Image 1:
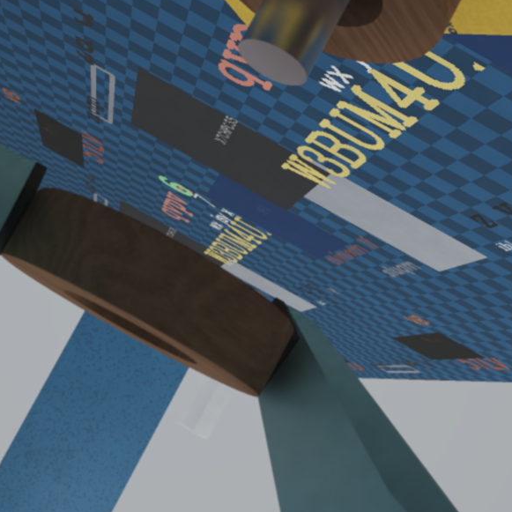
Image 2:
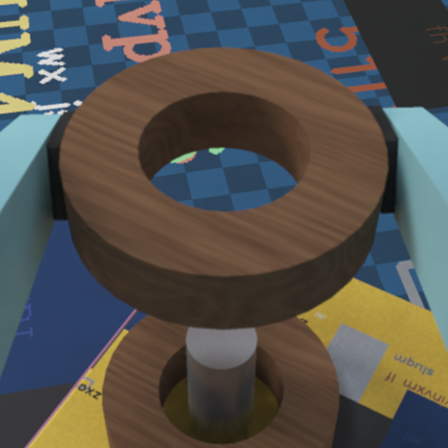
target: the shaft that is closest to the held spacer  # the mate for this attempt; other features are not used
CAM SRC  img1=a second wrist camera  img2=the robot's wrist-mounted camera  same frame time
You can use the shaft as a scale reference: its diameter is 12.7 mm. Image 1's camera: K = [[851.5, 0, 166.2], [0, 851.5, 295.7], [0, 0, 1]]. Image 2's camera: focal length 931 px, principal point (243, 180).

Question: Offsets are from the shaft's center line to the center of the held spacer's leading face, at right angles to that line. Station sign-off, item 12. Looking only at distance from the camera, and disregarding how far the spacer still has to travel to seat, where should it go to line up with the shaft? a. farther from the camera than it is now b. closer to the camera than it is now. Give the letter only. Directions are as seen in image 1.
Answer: a
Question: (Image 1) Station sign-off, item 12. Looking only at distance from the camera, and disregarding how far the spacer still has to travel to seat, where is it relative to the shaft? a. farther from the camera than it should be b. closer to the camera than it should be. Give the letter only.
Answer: b
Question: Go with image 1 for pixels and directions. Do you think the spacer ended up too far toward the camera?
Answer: Yes
